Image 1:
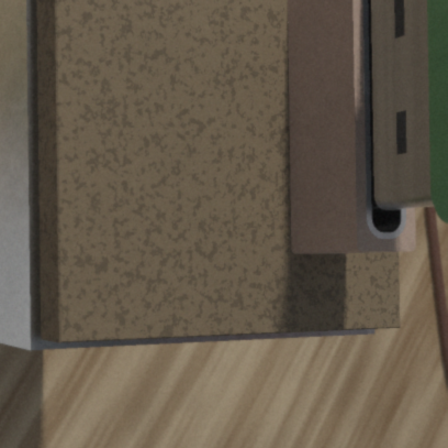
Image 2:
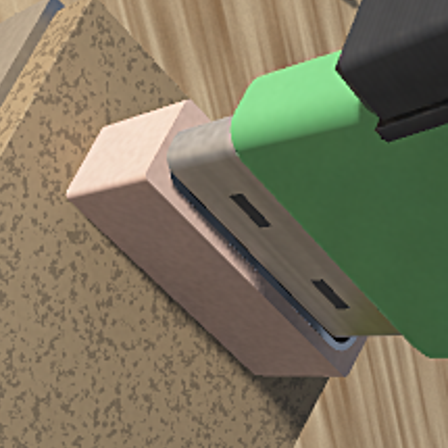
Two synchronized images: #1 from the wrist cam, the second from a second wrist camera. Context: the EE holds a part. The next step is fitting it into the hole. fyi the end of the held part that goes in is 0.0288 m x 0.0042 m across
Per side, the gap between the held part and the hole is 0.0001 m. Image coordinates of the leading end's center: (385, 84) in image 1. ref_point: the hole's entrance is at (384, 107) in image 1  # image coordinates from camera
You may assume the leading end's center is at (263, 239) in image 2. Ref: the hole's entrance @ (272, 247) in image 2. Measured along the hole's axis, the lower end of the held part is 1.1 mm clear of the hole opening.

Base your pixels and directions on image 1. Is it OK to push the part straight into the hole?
Not yet. Shift the part 2.6 mm down in the image. Then slide it straight in.
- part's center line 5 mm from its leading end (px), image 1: (422, 73)
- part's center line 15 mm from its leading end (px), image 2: (425, 217)
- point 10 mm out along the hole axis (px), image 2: (372, 234)
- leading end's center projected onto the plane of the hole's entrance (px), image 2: (253, 241)
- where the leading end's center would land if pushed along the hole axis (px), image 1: (377, 86)
